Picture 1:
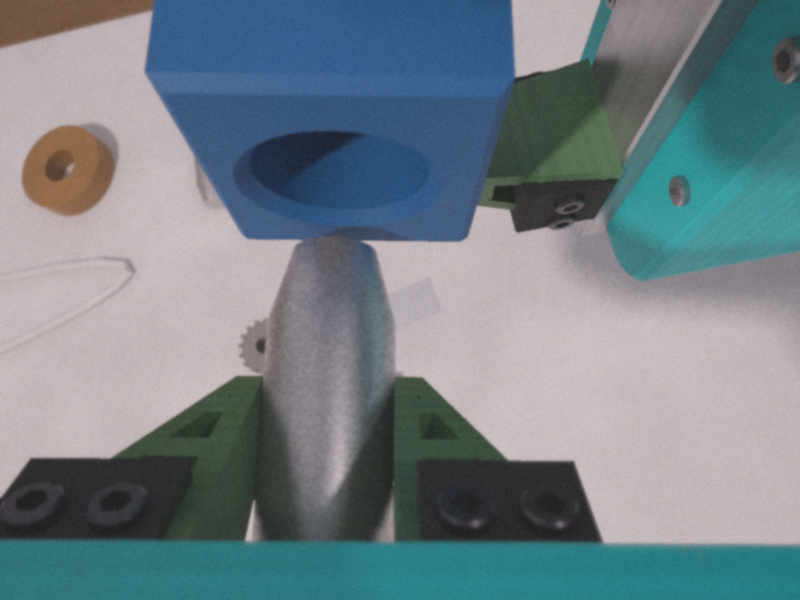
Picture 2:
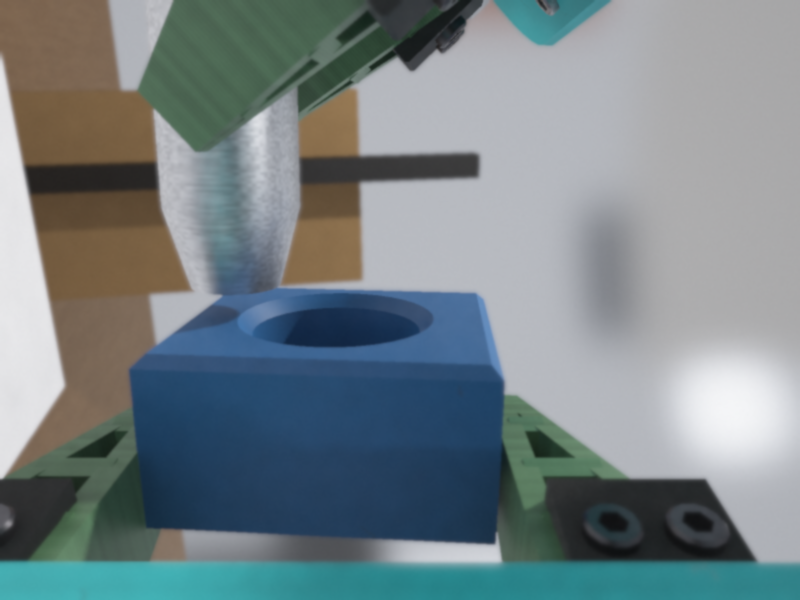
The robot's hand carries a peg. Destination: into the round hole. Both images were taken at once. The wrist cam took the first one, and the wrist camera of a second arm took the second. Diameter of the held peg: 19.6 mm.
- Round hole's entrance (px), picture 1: [339, 185]
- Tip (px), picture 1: [335, 252]
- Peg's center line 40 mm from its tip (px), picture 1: [324, 517]
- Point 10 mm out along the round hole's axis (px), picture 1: [337, 254]
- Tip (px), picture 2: [236, 284]
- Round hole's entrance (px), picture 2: [336, 316]
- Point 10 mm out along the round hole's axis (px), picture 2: [336, 249]
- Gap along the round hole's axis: 0.004 m
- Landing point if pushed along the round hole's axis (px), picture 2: [237, 310]
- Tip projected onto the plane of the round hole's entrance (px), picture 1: [336, 228]

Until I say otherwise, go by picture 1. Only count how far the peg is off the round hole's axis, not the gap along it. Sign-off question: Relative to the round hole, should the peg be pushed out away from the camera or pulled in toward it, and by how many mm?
In toward the camera, 16 mm

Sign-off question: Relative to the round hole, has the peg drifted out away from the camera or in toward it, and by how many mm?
Out away from the camera, 16 mm

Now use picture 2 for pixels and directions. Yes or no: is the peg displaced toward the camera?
No

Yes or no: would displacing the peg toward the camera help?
Yes

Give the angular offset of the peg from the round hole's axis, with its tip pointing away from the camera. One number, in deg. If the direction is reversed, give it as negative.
0

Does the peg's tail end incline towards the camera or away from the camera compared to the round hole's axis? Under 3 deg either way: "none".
none
